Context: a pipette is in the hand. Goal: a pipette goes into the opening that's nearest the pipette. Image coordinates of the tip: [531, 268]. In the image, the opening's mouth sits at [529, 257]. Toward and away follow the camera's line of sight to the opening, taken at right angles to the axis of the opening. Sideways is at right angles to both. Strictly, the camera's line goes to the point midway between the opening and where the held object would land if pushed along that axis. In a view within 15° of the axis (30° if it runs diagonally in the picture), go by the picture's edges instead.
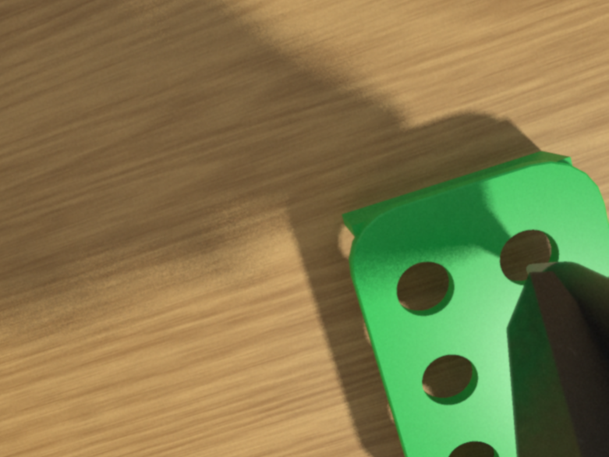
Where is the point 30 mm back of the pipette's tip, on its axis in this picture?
[591, 303]
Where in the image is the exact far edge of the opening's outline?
[553, 272]
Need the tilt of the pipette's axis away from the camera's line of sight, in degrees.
23°
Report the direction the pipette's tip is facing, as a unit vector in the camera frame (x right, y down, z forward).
[0.13, -0.17, 0.98]
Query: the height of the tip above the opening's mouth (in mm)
1.3 mm
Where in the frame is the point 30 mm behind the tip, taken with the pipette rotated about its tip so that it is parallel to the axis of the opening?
[606, 314]
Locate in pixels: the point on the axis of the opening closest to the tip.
[532, 259]
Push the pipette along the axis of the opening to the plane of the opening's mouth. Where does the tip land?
[528, 267]
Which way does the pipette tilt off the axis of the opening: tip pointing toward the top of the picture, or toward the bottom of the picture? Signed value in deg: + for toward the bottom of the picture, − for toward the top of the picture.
1
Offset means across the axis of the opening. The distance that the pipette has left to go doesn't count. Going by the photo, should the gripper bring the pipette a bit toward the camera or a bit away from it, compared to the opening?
A bit toward the camera, 1.2 mm.
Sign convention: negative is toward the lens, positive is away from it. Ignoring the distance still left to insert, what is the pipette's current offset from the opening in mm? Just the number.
1.2
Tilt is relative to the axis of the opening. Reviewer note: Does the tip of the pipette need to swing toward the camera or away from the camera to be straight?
The tip needs to swing 7° toward the camera.
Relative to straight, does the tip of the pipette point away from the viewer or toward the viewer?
away
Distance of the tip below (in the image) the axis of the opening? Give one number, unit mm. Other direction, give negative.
1.9
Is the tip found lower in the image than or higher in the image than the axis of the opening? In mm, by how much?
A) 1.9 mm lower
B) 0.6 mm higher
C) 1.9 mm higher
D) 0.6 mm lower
A
